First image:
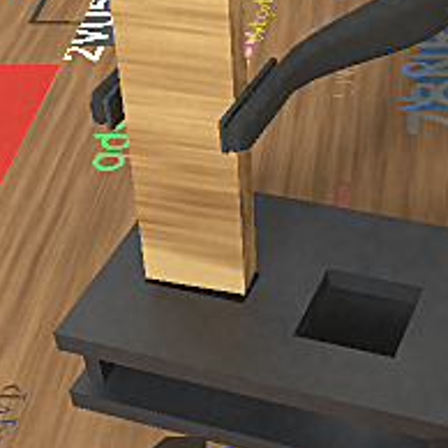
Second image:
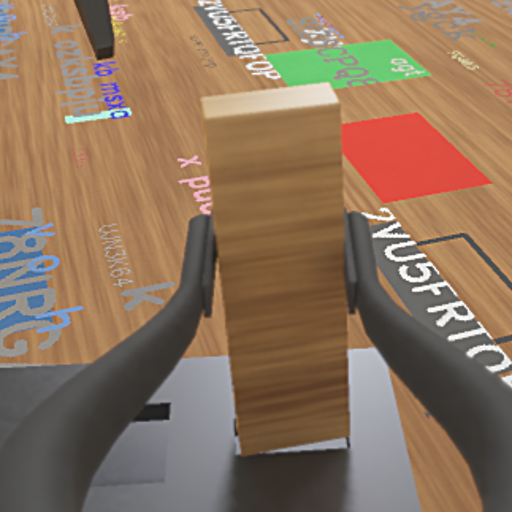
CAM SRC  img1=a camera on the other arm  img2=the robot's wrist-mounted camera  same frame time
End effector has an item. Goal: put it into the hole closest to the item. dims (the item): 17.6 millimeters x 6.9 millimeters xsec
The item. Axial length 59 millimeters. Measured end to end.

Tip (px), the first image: [201, 273]
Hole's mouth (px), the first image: [202, 277]
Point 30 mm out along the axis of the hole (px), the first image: [180, 133]
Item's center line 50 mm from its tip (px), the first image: [178, 15]
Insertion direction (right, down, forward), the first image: [0.05, 0.76, 0.64]
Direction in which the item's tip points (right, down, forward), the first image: [0.00, 0.76, 0.65]
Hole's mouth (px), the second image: [291, 432]
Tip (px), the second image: [292, 431]
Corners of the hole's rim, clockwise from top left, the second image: [234, 418], [345, 412], [350, 447], [234, 454]
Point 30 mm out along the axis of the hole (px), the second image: [290, 282]
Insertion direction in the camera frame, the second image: [-0.01, 0.88, 0.47]
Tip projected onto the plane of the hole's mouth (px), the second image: [292, 434]
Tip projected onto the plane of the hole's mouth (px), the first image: [202, 276]
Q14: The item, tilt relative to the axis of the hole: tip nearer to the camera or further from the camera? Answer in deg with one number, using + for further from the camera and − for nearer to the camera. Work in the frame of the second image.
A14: 0
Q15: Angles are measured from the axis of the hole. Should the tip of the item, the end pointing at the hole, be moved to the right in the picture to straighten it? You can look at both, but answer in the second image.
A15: No
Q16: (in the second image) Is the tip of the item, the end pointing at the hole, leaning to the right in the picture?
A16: Yes
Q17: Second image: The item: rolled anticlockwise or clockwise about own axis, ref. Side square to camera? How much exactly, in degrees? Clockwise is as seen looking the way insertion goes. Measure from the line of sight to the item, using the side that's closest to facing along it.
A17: Anticlockwise, 7 degrees
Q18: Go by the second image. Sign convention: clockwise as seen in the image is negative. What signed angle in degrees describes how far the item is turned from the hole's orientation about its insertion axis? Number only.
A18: 6
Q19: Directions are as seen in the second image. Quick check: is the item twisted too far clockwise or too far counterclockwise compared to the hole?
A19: counterclockwise
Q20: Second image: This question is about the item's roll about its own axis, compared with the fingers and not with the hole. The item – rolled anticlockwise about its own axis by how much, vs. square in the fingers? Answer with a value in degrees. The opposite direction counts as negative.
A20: 9
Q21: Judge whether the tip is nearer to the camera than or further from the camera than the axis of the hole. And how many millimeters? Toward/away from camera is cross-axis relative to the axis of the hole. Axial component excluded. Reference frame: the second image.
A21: 0 mm
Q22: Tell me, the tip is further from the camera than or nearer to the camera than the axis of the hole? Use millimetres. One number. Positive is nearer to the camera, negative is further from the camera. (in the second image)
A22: 0
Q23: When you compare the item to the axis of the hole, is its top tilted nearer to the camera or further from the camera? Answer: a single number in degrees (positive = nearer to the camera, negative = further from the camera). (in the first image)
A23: 1
